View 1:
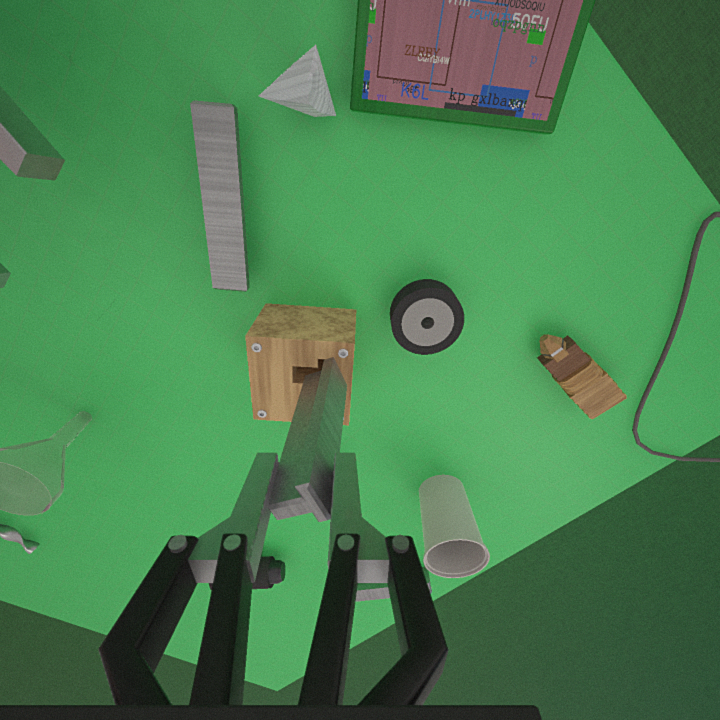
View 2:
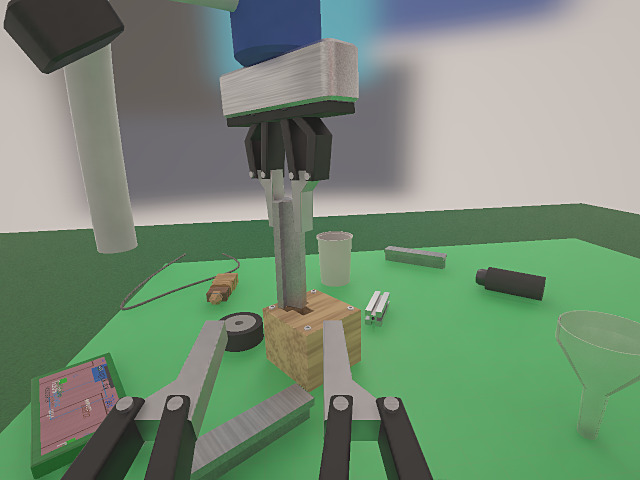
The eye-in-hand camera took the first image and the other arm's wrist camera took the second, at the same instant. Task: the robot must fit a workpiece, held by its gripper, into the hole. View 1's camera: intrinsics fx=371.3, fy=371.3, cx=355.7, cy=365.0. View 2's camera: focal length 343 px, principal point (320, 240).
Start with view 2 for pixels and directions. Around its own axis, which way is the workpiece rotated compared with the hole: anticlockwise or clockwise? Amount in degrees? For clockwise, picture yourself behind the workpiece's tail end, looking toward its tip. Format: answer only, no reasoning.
Anticlockwise, 25 degrees
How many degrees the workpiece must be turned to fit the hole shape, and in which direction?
25° clockwise
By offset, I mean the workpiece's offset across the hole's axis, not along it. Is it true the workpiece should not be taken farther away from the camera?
Yes
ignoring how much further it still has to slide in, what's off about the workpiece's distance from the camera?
it's too far
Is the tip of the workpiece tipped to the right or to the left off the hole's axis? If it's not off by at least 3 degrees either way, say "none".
none
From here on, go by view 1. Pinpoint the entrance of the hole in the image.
(312, 376)
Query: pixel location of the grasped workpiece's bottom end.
(324, 375)
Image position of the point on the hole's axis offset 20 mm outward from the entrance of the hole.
(307, 398)
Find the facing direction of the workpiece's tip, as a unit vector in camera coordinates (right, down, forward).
[0.04, -0.51, 0.86]
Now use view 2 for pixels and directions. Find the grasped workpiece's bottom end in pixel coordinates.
(294, 305)
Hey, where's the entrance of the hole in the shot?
(300, 308)
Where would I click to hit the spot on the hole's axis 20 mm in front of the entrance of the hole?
(299, 284)
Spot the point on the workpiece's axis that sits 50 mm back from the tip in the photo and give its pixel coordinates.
(291, 244)
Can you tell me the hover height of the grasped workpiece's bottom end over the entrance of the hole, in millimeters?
0.3 mm
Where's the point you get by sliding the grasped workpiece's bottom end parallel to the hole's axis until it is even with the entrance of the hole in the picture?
(294, 306)
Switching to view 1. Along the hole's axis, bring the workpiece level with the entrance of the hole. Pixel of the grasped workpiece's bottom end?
(324, 374)
